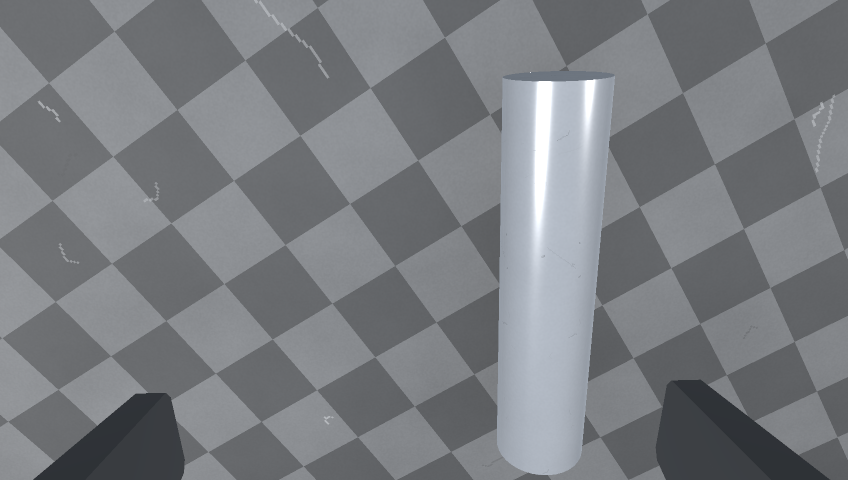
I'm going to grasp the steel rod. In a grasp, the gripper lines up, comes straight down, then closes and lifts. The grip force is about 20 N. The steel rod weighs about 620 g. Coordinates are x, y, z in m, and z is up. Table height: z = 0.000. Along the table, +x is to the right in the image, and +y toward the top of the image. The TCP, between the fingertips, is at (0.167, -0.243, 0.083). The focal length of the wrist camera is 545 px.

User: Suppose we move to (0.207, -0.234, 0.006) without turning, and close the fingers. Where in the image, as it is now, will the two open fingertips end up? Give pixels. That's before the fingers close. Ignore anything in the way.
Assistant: (402, 231) and (688, 225)

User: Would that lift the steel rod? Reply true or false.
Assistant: true
